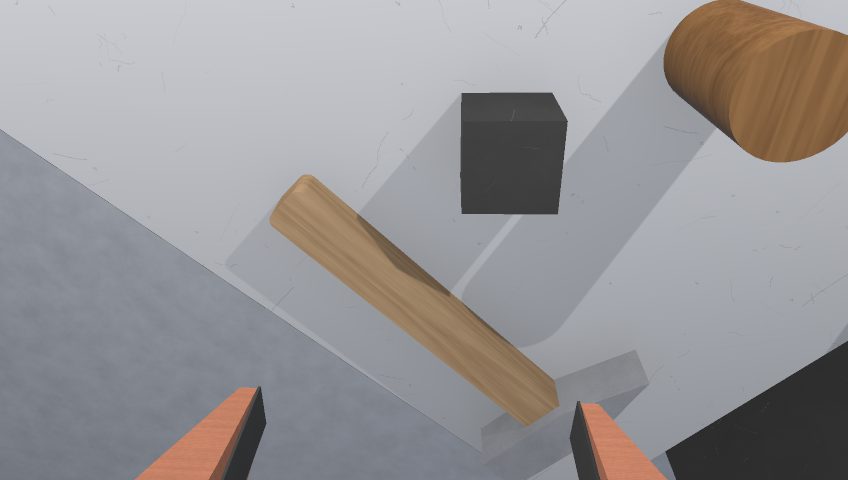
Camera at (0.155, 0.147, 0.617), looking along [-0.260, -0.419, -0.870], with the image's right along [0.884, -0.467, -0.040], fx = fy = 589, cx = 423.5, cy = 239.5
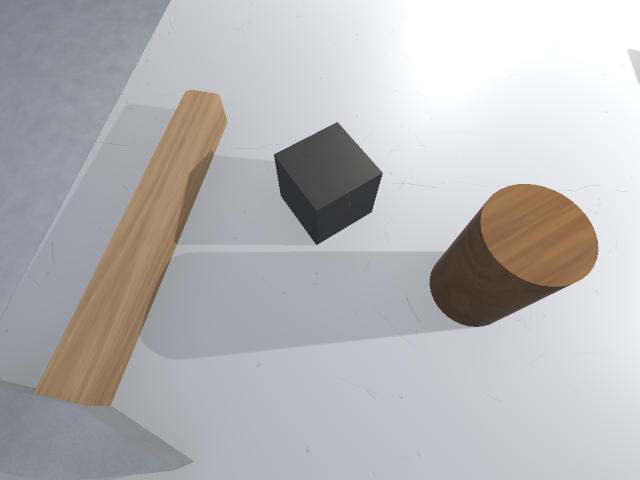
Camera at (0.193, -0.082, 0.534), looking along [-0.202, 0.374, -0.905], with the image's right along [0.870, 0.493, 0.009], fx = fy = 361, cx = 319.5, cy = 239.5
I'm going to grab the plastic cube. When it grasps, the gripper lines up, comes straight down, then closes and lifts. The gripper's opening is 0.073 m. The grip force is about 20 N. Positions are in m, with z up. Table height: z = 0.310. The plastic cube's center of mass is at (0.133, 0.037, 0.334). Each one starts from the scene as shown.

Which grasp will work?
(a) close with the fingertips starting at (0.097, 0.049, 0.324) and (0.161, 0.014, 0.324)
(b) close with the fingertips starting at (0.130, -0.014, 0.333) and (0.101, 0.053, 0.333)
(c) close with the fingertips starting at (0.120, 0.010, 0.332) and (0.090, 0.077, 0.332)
(a)

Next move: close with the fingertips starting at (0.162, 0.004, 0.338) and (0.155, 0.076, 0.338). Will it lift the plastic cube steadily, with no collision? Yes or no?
No

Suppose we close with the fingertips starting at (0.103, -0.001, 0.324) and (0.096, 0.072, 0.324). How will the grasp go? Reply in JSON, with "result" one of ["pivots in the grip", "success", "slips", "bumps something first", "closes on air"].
{"result": "slips"}

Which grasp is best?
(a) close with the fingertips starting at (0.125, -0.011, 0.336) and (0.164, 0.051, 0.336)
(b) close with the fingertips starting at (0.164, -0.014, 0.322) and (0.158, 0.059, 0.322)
(a)

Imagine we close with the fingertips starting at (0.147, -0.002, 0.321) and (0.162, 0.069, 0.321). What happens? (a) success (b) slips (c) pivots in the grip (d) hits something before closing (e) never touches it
a

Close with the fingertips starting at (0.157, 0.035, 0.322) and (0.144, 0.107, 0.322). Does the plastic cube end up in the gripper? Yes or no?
No
